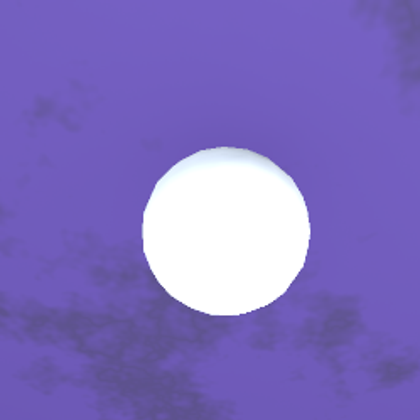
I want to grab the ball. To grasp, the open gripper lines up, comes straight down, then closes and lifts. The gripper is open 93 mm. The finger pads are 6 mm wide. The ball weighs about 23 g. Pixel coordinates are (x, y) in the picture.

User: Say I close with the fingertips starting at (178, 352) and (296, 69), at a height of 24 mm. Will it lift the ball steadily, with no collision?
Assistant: Yes.
